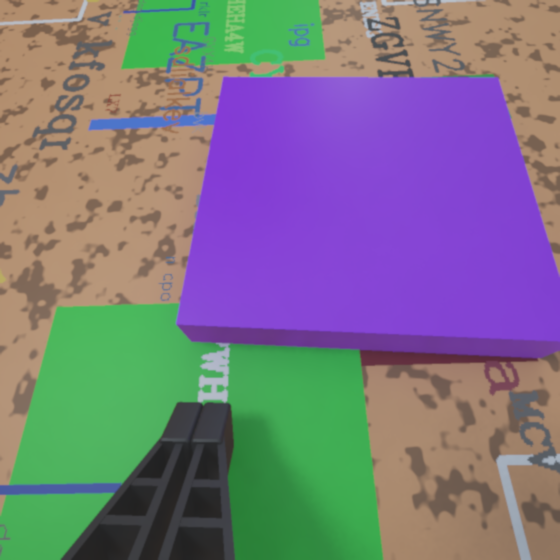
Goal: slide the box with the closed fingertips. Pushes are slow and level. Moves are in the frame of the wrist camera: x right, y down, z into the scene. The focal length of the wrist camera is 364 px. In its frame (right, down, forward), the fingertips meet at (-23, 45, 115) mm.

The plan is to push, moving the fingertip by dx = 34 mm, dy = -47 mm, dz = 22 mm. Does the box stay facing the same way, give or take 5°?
Yes

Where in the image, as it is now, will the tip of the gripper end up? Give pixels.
(309, 274)

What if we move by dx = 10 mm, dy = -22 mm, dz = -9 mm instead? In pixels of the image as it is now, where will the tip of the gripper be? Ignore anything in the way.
(233, 360)
